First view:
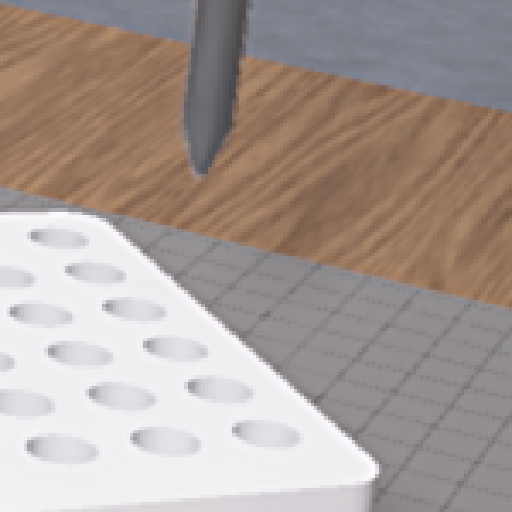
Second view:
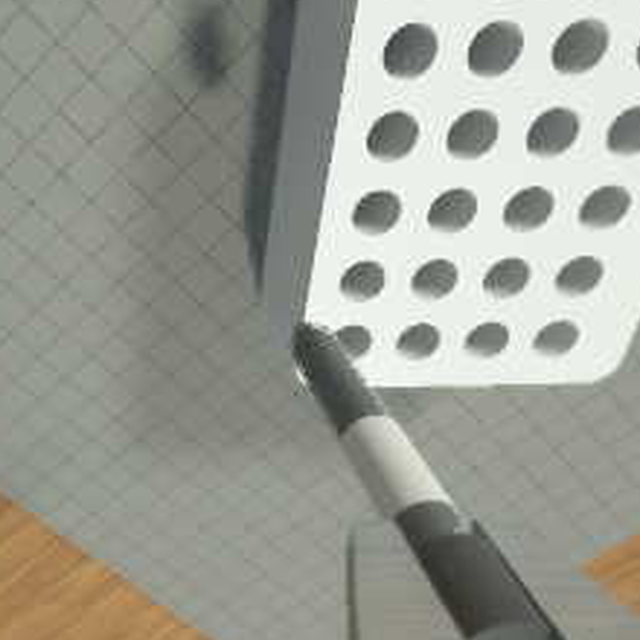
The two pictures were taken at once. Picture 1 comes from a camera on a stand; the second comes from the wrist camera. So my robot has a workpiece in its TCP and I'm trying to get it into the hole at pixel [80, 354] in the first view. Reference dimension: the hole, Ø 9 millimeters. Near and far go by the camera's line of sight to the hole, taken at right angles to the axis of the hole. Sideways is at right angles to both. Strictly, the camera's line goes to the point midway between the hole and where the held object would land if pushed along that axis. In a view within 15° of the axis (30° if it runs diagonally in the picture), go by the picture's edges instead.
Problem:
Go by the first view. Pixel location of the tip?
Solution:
(200, 177)
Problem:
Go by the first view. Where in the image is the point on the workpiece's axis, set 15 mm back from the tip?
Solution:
(212, 77)
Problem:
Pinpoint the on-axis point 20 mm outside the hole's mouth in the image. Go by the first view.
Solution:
(96, 211)
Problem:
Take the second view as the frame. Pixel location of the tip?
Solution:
(300, 324)
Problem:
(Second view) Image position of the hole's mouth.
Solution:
(472, 135)
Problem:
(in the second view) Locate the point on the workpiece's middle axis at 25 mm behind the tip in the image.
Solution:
(348, 403)
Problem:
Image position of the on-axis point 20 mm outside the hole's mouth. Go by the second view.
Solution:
(538, 167)
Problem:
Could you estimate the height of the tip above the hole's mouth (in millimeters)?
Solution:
13
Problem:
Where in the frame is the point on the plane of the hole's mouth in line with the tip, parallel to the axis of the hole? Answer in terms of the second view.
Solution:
(280, 293)
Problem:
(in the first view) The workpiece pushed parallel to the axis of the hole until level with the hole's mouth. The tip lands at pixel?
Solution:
(189, 263)
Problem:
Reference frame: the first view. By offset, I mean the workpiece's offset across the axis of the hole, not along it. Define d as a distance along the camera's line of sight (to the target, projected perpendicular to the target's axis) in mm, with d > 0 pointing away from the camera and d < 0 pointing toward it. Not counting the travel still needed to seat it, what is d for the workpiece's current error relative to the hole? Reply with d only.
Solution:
40
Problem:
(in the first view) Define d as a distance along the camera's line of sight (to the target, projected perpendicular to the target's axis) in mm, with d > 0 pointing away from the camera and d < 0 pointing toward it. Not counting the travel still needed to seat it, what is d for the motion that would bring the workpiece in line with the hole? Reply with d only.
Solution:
-40
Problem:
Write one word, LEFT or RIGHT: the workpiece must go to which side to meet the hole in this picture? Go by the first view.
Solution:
LEFT
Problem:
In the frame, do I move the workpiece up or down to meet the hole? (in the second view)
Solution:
up
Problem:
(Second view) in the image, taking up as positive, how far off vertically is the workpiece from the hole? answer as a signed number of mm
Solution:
-42 mm
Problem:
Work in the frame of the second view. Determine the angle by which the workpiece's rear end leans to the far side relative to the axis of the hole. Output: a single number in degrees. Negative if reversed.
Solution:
0
